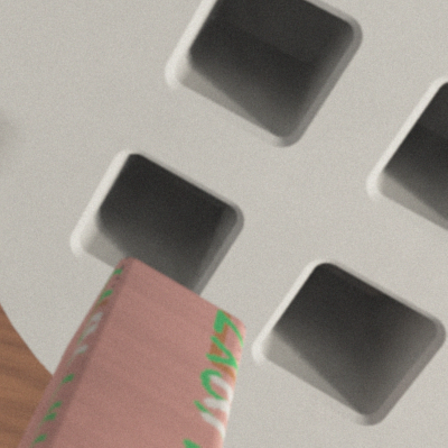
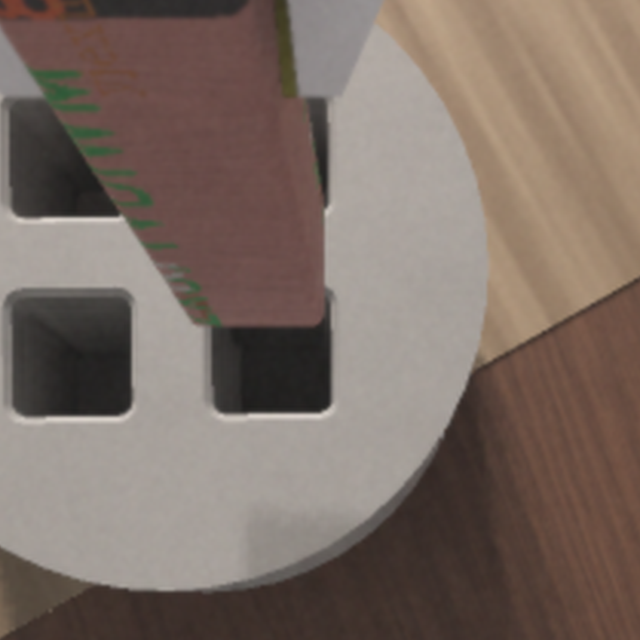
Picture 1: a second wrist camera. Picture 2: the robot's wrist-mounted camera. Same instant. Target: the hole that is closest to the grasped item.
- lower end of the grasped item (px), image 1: (153, 340)
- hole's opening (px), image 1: (154, 232)
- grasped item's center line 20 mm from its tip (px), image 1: (126, 415)
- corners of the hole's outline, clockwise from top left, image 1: (127, 150), (242, 215), (180, 312), (72, 248)
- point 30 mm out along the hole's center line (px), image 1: (108, 315)
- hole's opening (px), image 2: (271, 352)
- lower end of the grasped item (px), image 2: (256, 260)
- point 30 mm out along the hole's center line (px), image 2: (252, 306)
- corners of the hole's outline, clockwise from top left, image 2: (209, 292), (330, 291), (332, 411), (211, 413)
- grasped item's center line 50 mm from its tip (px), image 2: (193, 90)
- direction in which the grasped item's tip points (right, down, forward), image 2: [0.02, 0.05, 1.00]
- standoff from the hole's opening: 28.5 mm
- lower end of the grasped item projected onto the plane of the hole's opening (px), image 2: (273, 311)
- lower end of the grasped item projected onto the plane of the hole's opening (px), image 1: (190, 257)
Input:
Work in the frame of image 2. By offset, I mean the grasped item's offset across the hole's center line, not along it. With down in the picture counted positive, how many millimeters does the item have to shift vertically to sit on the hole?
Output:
6.8 mm
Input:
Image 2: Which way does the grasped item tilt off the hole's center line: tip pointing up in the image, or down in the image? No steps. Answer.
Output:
down
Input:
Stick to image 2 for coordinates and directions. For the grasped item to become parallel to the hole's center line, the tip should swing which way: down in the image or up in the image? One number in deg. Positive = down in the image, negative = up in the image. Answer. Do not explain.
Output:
-2
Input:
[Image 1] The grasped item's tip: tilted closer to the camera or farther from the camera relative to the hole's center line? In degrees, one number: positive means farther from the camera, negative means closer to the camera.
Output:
1
